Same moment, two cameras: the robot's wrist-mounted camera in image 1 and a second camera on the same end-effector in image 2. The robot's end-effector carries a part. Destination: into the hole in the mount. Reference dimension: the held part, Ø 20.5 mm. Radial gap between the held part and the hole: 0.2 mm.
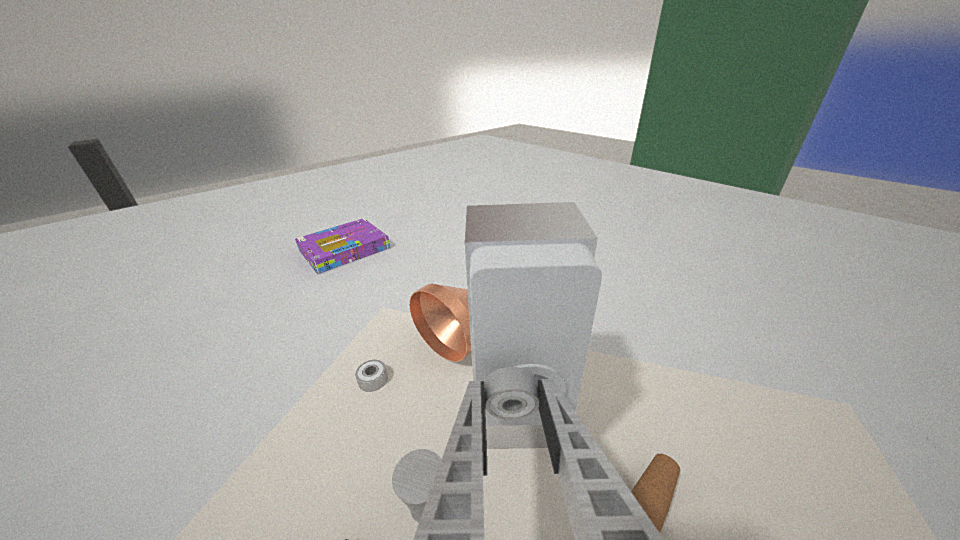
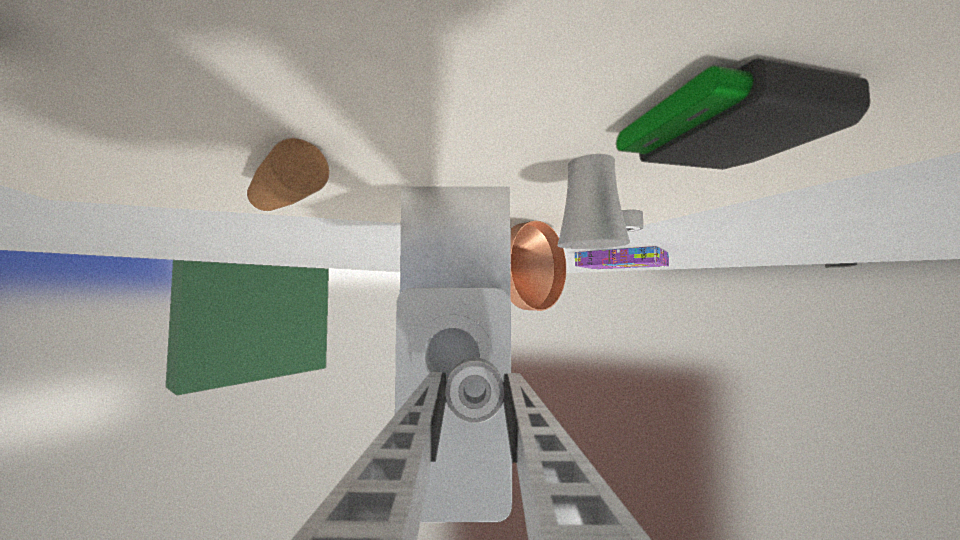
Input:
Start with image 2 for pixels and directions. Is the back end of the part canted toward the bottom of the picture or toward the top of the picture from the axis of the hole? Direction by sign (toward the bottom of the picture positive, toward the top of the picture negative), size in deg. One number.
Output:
-3.9
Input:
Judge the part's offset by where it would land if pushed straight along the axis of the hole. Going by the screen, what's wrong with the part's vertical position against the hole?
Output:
It's low
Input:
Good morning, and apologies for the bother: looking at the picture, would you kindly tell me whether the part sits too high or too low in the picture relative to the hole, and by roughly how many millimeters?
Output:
Too low, by 10.3 mm
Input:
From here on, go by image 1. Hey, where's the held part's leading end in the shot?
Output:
(509, 383)
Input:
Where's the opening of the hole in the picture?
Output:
(529, 391)
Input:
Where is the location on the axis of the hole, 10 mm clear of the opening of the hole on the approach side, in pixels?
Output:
(532, 413)
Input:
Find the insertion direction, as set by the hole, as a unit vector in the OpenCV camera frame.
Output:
[0.00, -0.54, 0.84]
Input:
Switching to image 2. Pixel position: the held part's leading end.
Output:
(474, 386)
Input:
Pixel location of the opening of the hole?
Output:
(452, 355)
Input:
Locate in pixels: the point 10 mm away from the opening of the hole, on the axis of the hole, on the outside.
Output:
(450, 361)
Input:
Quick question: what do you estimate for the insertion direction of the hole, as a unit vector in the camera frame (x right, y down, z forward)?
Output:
[-0.01, 0.07, 1.00]
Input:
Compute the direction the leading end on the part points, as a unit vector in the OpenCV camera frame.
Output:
[0.00, 0.13, 0.99]
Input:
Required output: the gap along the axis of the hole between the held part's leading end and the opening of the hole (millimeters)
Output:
3.7 mm
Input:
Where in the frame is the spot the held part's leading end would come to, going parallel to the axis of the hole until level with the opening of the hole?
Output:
(474, 383)
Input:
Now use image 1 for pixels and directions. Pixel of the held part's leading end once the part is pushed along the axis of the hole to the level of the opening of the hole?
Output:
(509, 375)
